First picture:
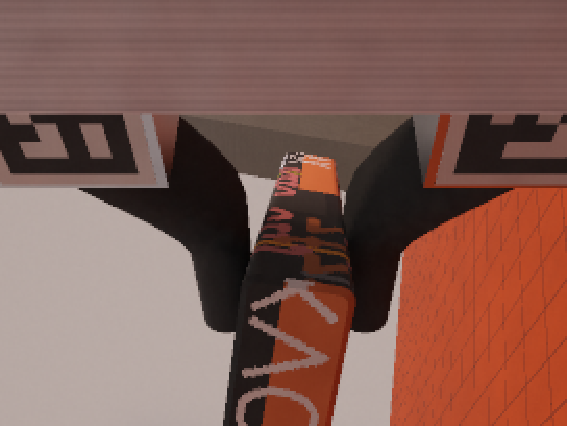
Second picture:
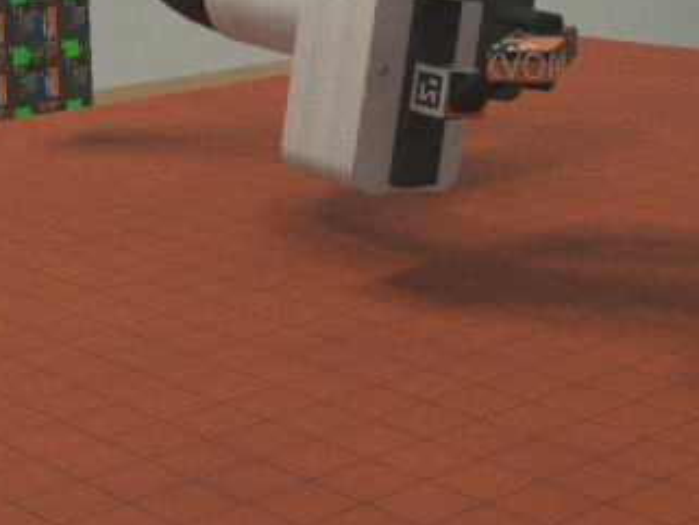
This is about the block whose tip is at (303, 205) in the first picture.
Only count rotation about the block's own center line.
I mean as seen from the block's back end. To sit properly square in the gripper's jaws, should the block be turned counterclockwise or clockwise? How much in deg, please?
counterclockwise, 9°

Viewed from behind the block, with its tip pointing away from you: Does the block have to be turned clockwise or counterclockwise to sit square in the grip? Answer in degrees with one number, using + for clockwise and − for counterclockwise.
-9

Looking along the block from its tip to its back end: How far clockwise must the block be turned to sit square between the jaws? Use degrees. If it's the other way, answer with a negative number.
9

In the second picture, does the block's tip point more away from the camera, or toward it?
toward

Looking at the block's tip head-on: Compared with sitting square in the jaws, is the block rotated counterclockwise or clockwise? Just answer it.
counterclockwise
